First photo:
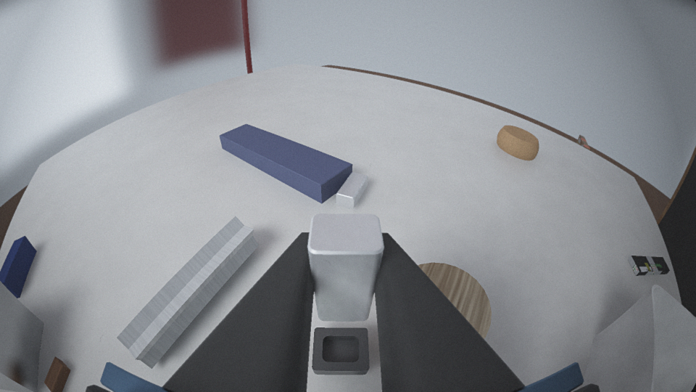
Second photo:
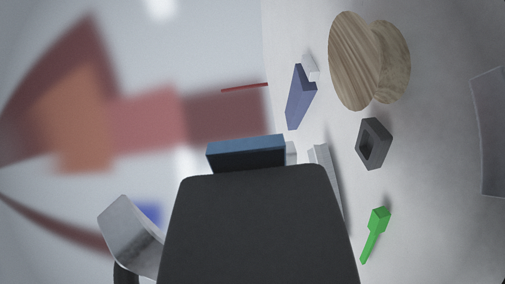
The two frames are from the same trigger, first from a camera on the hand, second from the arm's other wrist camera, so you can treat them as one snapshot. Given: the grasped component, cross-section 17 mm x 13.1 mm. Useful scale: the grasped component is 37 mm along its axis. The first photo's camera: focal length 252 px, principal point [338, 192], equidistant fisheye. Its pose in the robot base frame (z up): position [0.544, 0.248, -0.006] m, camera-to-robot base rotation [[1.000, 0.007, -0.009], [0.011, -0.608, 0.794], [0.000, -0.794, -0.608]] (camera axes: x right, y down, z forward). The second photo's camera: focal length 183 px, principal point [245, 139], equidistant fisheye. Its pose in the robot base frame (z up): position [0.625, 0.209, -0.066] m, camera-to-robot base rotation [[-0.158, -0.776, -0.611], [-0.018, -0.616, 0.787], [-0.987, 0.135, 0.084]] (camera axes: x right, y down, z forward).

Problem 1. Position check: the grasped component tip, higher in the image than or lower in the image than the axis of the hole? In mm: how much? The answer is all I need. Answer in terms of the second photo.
0 mm
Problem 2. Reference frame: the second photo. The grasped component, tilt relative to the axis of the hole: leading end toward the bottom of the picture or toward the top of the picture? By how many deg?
0 degrees
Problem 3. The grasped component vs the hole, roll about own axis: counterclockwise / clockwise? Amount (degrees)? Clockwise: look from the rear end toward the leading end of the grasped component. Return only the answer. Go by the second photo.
0 degrees
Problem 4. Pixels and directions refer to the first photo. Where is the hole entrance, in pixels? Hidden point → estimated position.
[340, 348]
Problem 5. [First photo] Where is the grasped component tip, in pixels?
[343, 305]
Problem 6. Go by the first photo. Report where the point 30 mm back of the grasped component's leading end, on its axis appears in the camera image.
[345, 251]
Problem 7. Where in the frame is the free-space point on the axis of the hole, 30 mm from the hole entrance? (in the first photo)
[341, 328]
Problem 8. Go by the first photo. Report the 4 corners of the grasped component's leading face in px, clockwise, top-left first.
[321, 290], [365, 290], [367, 320], [319, 320]
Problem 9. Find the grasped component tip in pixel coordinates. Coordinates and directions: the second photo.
[294, 156]
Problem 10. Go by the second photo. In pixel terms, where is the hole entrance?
[366, 144]
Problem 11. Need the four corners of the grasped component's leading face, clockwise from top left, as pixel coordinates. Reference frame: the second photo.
[292, 140], [297, 153], [296, 171], [292, 158]
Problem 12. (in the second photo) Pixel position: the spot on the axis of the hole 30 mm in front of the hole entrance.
[327, 151]
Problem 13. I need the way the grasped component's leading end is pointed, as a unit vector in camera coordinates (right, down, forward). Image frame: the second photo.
[0.99, -0.14, -0.08]
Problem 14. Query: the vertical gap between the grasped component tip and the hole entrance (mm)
52 mm
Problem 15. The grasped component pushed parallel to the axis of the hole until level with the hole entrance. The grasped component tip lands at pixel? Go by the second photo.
[366, 144]
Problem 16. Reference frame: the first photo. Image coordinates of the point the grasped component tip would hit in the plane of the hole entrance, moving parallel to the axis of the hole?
[341, 348]
